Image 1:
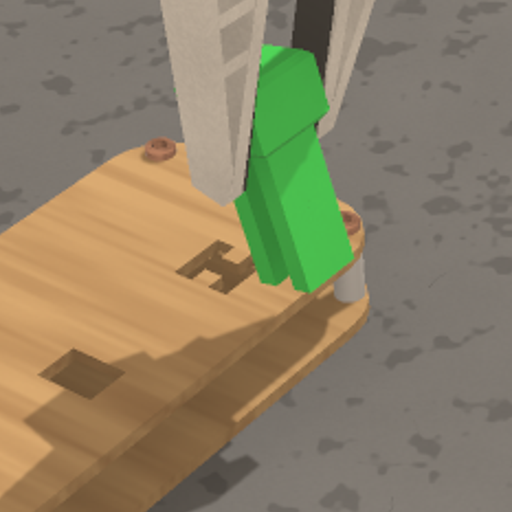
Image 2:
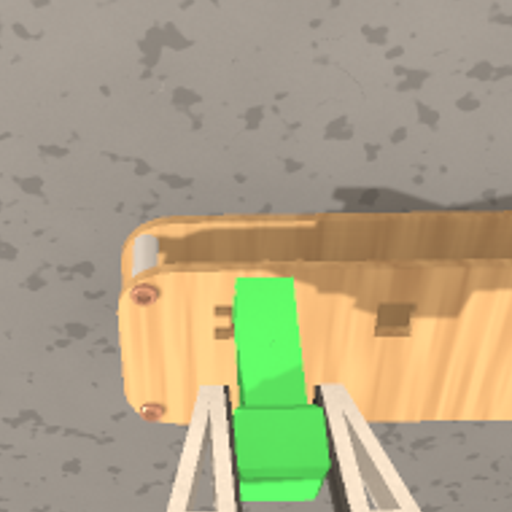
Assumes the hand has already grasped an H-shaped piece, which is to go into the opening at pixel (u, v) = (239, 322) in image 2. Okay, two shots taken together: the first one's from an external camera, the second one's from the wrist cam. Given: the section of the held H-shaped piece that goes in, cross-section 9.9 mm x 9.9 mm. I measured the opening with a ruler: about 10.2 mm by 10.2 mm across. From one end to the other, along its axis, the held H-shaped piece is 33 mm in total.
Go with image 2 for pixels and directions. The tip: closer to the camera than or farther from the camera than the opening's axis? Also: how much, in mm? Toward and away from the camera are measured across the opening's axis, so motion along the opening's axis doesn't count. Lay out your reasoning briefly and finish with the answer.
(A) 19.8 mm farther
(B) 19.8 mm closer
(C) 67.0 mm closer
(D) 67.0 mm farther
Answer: Image 2: tip at x=262, y=290, opening at x=239, y=322
Image 1: tip at x=307, y=270, opening at x=221, y=266
Let g be the gap along the axis, d the offset away from image 2's camera, and s the offset to the right in image 2
s ≈ 4.7 mm
In image 2 it looks -5.1 mm out along the axis: 0.78 g + 0.63 d - 0.01 s = -5.1
In image 1 it looks 12.2 mm across the axis (right is positive): -0.77 d - 0.64 s = 12.2
Solving: g = 9.5 mm, d = -19.8 mm
Answer: B
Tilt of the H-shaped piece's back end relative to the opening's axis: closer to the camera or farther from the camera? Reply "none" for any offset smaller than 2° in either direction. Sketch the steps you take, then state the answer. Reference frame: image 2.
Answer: If it were straight, the H-shaped piece would be seen about 49° from end-on
It's seen about 63° from end-on
Its back end leans 63 - 49 = 14° farther from the camera, so its tip points closer to the camera
Answer: Farther
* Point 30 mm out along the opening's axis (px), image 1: x=200, y=98
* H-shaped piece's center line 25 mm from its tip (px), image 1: x=258, y=117
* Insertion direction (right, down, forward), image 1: [-0.02, 0.76, 0.65]
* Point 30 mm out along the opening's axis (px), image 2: x=248, y=463
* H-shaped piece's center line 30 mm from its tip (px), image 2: x=277, y=467
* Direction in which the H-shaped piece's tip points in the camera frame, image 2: [-0.02, -0.75, 0.66]
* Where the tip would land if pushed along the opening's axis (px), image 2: x=258, y=251
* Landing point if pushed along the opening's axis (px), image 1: x=312, y=322
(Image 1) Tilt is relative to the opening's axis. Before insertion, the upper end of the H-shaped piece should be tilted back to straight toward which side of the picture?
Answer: Right
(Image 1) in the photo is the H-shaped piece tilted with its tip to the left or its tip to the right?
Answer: right
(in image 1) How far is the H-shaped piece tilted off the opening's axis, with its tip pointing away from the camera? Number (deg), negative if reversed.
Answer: -9
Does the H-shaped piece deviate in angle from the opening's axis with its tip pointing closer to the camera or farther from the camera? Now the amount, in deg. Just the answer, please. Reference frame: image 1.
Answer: Closer, 9°
